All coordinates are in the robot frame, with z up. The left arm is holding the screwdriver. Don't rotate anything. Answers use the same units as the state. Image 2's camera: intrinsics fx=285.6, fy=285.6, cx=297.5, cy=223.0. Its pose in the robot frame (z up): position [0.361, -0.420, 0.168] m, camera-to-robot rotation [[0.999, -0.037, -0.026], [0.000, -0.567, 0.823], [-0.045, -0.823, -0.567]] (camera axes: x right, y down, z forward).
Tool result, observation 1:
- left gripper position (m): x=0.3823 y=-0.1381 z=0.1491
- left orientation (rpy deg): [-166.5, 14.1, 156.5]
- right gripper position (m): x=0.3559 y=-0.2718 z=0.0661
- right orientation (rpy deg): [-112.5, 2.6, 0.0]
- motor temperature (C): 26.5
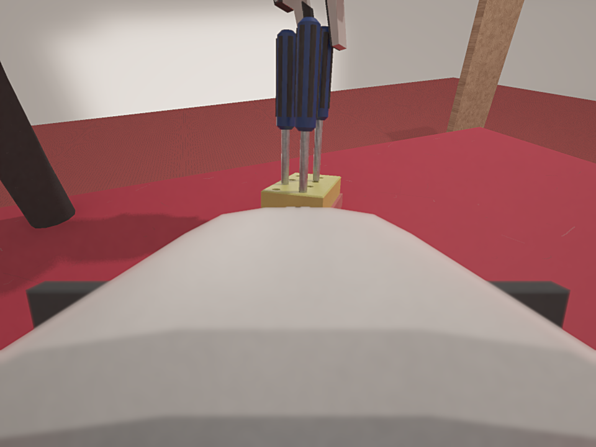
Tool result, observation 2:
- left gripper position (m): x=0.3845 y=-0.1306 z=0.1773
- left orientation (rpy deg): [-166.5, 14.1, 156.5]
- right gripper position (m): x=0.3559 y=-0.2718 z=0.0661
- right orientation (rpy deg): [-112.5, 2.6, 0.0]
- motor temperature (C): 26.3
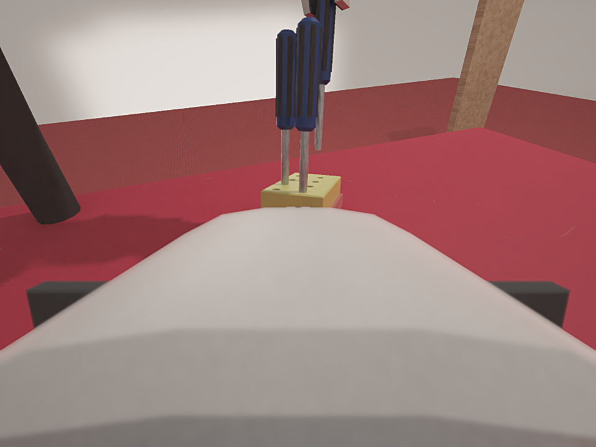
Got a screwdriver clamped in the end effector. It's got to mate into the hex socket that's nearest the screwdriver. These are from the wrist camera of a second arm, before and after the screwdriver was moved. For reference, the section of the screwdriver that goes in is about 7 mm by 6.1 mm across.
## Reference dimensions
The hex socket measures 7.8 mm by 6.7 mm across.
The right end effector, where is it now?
x=0.3559 y=-0.2718 z=0.0661
